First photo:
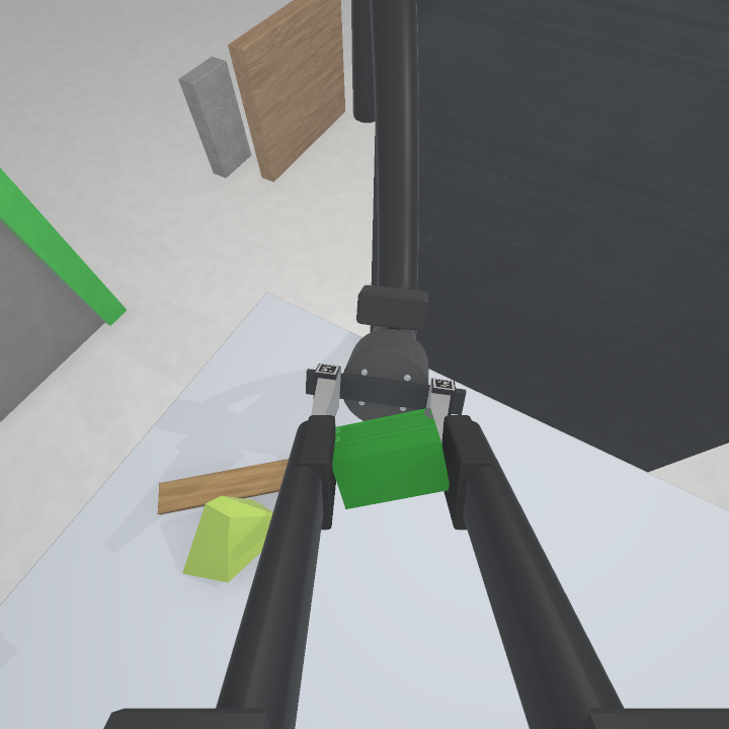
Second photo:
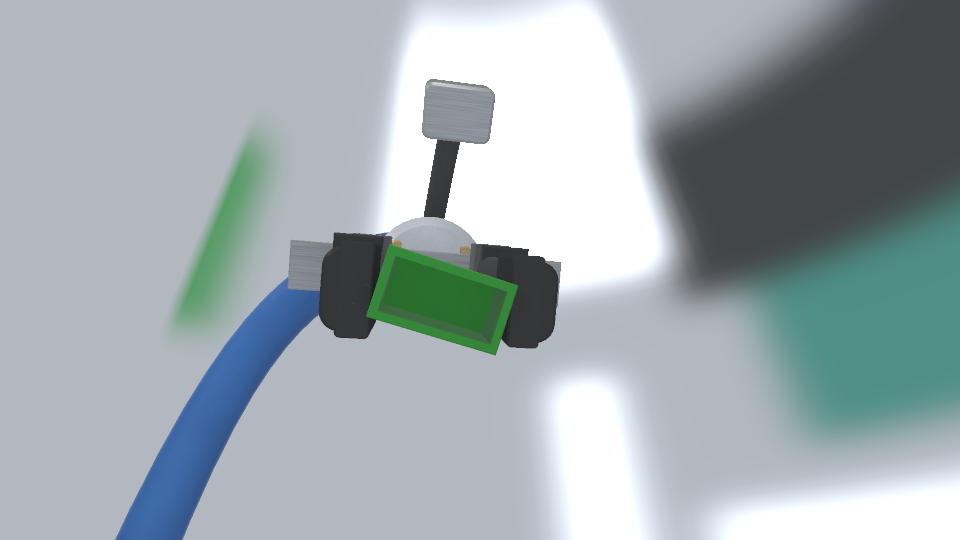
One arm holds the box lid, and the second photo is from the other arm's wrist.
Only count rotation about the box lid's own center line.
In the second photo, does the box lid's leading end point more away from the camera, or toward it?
toward
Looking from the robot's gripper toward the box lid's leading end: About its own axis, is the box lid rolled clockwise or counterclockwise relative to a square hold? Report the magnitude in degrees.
13 degrees counterclockwise
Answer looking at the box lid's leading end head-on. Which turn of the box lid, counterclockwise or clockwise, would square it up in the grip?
counterclockwise
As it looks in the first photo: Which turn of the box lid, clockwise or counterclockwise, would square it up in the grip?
clockwise
